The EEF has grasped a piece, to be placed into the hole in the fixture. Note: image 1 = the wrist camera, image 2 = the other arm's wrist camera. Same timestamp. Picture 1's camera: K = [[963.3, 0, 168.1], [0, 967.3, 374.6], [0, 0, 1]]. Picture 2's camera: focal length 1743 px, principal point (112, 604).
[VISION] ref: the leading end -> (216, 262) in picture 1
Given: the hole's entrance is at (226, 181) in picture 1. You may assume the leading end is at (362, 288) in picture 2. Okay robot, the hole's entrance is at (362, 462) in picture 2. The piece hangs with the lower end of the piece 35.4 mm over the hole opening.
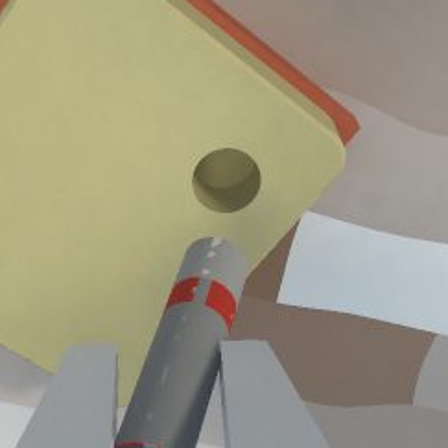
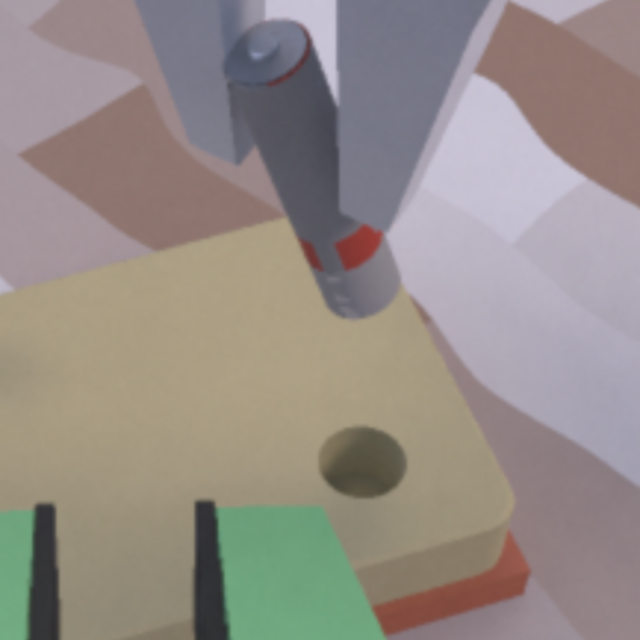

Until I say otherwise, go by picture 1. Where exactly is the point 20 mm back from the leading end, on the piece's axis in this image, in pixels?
(188, 346)
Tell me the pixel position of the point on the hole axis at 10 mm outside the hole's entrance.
(230, 202)
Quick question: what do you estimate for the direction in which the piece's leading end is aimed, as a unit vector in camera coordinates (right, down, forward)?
[0.24, -0.70, 0.67]
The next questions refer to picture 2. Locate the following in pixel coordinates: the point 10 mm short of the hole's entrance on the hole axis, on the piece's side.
(367, 421)
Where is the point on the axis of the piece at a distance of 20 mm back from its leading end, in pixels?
(322, 190)
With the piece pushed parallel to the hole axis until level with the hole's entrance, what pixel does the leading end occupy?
(343, 445)
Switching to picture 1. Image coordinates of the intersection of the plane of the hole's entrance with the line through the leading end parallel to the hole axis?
(206, 175)
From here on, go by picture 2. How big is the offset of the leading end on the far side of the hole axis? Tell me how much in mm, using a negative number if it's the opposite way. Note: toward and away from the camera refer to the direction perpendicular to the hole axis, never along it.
3
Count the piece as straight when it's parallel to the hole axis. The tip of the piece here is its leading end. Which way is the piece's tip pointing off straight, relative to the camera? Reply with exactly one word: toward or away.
away
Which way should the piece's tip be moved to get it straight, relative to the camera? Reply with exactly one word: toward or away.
toward
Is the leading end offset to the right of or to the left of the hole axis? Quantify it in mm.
3 mm left
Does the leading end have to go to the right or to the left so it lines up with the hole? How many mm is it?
3 mm right
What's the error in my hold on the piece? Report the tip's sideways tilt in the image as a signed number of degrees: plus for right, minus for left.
18°
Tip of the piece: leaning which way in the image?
Right
